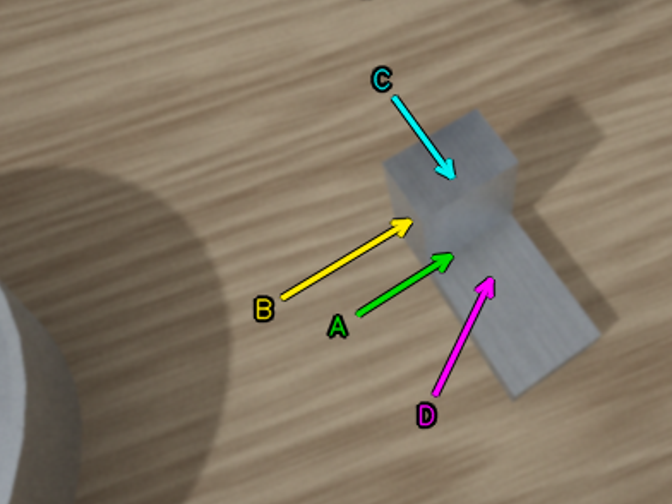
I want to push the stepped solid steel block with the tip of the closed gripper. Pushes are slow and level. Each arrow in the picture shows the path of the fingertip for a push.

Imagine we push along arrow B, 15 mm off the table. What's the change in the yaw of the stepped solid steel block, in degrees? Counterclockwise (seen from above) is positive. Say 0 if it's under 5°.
-11
